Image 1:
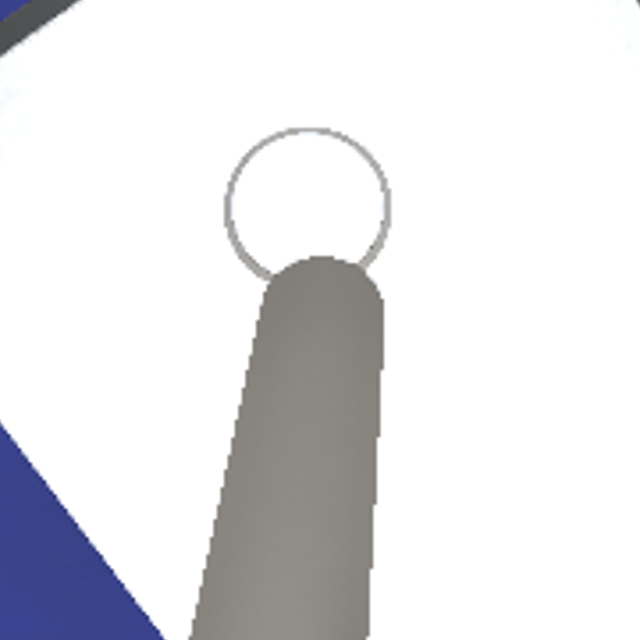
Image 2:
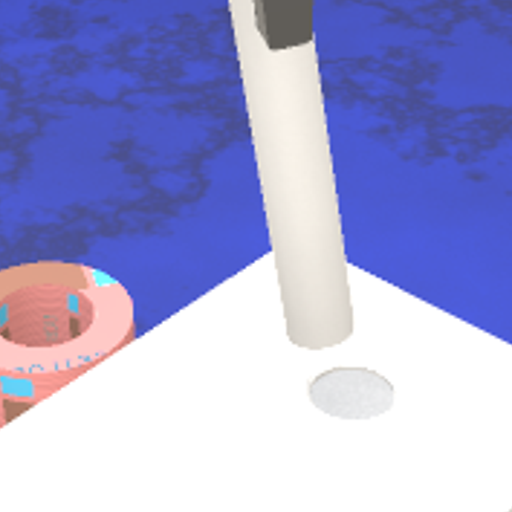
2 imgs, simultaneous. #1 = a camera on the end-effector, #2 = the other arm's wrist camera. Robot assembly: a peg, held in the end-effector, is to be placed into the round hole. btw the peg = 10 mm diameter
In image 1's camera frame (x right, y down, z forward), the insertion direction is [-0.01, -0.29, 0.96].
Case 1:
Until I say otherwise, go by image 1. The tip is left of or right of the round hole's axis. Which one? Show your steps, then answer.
Tip at [322, 315], round hole at [308, 210]
Gap along the axis ≈ 13.3 mm
Pushed straight in, it lands at [317, 276]
Its miss has a component of 10.0 px right
Scale that way ≈ 11.75 px/mm
Offset = 10.0 / 11.75 = 0.9 mm
Answer: Right
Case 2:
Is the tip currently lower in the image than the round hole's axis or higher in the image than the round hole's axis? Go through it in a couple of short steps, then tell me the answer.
Tip at [322, 315], round hole at [308, 210]
Gap along the axis ≈ 13.3 mm
Pushed straight in, it lands at [317, 276]
Its miss has a component of 65.9 px down in the image
Scale that way ≈ 11.53 px/mm
Offset = 65.9 / 11.53 = 5.7 mm
Answer: Lower
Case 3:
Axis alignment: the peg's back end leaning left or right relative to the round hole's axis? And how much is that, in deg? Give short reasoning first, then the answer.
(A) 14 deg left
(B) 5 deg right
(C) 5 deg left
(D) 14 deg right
Tip at [322, 315]
30 mm back along its center line: [298, 494]
If it were straight, that would be at [338, 431]
The difference has a component of 38.7 px left
At about 15.67 px/mm, that's 38.7 / 15.67 = 2.5 mm
Its back end leans asin(2.5 / 30) = 5° that way, so its tip points right
Answer: C
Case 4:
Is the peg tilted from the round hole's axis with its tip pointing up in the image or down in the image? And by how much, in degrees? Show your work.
Tip at [322, 315]
30 mm back along its center line: [298, 494]
If it were straight, that would be at [338, 431]
The difference has a component of 64.4 px down in the image
At about 14.85 px/mm, that's 64.4 / 14.85 = 4.3 mm
Its back end leans asin(4.3 / 30) = 8° that way, so its tip points up in the image
Answer: Up, 8 deg
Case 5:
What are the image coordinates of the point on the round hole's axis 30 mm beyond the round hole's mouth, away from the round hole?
[318, 294]
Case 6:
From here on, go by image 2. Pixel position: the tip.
[320, 329]
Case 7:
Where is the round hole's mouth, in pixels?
[352, 388]
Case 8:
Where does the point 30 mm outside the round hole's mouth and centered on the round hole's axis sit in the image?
[362, 225]
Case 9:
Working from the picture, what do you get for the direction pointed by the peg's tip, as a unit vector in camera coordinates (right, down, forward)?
[0.18, 0.81, 0.56]
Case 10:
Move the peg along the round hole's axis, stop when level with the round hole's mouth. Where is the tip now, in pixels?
[317, 398]
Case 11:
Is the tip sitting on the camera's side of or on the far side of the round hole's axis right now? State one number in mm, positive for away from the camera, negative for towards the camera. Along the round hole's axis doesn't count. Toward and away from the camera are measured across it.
-2.6
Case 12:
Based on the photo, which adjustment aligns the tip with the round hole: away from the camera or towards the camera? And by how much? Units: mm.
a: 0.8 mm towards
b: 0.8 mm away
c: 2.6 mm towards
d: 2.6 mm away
d
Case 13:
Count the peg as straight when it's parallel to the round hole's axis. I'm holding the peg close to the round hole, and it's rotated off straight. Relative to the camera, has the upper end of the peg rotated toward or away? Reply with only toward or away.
away
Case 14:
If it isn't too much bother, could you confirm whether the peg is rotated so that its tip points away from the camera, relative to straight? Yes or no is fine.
No
